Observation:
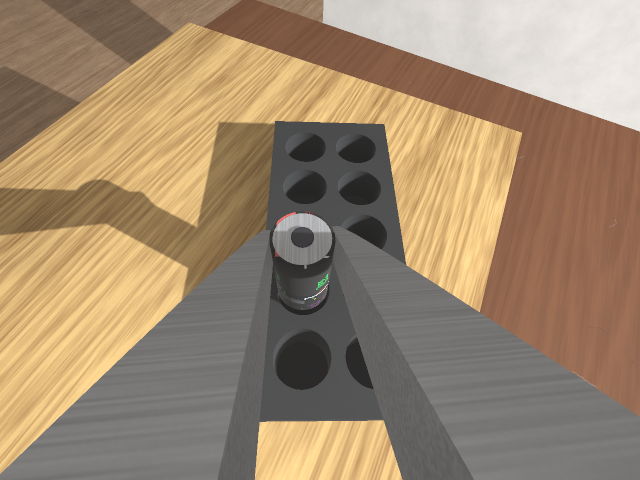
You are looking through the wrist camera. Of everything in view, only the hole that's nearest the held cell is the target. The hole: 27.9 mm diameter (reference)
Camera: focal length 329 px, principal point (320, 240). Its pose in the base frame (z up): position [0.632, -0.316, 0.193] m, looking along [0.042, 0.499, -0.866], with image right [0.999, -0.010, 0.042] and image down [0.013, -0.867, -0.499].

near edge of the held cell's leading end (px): (302, 310)
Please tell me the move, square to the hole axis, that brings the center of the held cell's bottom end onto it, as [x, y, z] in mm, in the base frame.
[0.3, -0.7, 0.0]
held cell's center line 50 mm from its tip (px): (302, 238)
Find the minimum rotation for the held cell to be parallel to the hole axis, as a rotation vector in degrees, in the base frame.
[0, 0, 0]
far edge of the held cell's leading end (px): (302, 263)
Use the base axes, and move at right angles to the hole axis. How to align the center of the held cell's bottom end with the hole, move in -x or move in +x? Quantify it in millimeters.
+x, 0.3 mm
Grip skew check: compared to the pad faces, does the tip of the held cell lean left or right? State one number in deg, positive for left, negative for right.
0
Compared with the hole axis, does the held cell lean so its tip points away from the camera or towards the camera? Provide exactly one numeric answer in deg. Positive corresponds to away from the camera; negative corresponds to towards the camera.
0
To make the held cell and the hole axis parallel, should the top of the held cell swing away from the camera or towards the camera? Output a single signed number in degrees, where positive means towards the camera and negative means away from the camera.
0
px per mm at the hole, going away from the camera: 1.8
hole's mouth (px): (303, 289)
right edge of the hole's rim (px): (329, 289)
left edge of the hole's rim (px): (276, 289)
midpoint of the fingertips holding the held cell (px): (301, 242)
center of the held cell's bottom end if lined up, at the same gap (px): (303, 287)
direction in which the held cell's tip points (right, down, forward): [-0.04, 0.50, 0.87]
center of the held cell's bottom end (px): (302, 286)
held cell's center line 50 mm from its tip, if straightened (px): (302, 238)
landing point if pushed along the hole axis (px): (302, 288)
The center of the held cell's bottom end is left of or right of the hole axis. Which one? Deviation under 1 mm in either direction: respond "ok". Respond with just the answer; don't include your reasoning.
ok
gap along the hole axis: 2.8 mm
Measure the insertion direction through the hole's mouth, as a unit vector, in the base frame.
[0.00, 0.00, -1.00]
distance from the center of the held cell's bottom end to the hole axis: 0.7 mm
